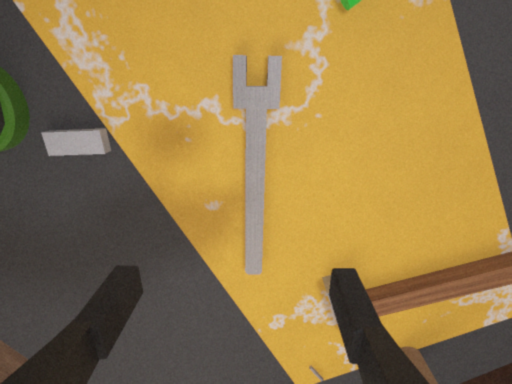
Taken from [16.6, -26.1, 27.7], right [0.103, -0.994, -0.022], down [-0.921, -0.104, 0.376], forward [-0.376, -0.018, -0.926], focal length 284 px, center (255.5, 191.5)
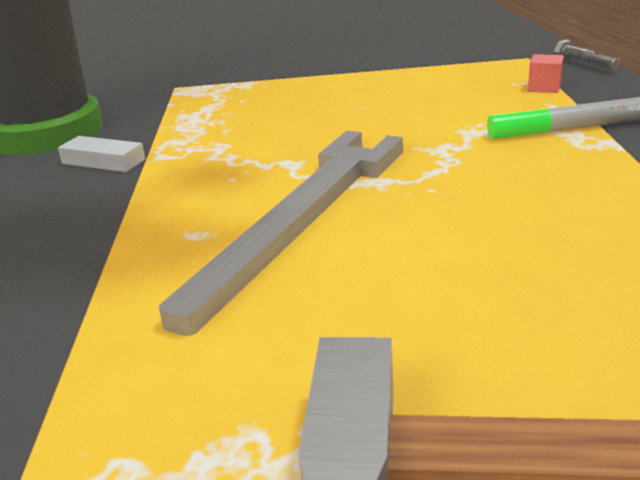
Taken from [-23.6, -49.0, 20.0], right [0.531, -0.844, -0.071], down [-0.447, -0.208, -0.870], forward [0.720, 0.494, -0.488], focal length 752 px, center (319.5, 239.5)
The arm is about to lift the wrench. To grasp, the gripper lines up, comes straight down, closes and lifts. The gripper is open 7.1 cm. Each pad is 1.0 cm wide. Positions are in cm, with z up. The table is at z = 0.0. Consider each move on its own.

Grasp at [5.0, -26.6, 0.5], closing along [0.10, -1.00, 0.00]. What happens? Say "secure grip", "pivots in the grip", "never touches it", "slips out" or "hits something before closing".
secure grip

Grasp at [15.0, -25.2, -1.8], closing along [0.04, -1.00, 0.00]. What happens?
A finger hits the table on the way in.

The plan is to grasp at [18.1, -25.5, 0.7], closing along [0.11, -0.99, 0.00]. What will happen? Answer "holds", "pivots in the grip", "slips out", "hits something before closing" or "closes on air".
pivots in the grip

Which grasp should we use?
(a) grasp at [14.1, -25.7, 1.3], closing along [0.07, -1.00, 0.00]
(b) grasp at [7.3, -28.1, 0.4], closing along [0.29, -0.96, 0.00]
(b)
